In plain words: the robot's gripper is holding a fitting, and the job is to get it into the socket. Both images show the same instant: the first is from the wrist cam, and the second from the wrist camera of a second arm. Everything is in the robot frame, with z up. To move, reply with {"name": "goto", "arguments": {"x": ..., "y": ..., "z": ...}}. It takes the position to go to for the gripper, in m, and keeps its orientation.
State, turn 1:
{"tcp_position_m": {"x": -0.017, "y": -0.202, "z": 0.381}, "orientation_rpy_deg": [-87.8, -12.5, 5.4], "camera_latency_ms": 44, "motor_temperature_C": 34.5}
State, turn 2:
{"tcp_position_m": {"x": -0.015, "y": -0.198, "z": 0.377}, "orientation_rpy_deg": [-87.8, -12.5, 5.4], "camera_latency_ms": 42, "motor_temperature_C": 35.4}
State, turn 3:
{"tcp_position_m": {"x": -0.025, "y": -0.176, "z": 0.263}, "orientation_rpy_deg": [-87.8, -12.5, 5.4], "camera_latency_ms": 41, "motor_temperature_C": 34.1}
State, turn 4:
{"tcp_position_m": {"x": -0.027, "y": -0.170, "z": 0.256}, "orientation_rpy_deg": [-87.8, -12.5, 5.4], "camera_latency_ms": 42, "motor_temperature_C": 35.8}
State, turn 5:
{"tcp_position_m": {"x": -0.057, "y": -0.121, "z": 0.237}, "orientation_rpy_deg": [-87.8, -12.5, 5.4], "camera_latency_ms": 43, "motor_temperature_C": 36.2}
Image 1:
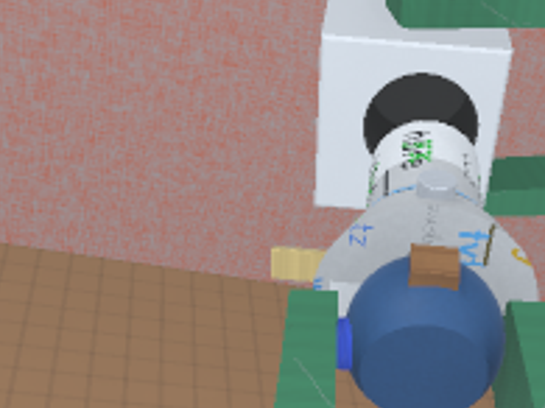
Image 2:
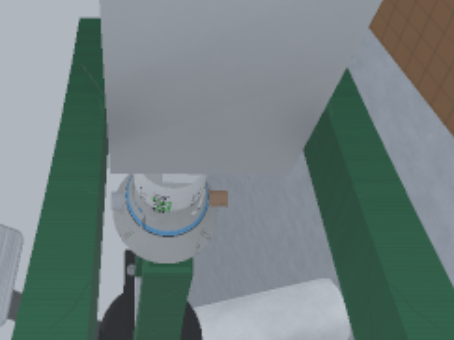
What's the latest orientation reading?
[-87.8, -12.5, 5.4]

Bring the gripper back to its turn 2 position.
{"name": "goto", "arguments": {"x": -0.015, "y": -0.198, "z": 0.377}}
